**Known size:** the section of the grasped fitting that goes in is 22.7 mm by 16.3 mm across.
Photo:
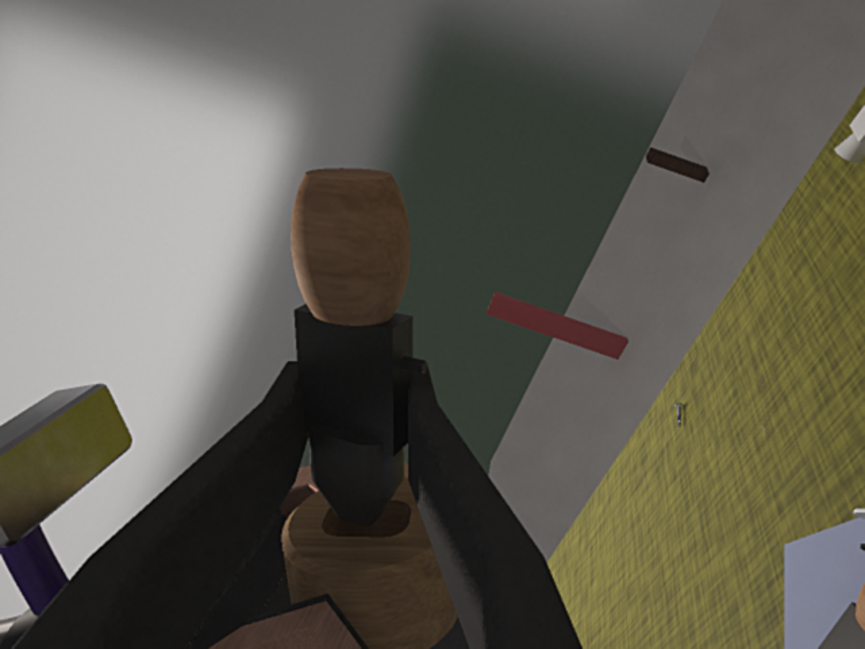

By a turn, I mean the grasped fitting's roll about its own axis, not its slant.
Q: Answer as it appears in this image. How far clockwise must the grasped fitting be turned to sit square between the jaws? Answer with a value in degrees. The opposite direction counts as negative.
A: -28.0
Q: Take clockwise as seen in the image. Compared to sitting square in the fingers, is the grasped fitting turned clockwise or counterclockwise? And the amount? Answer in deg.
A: Clockwise, 28.0°
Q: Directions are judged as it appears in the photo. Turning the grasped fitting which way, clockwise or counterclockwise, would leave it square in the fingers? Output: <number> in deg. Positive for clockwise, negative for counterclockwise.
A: -28.0
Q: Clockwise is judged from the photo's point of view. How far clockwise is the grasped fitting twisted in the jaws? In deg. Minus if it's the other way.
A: +28.0
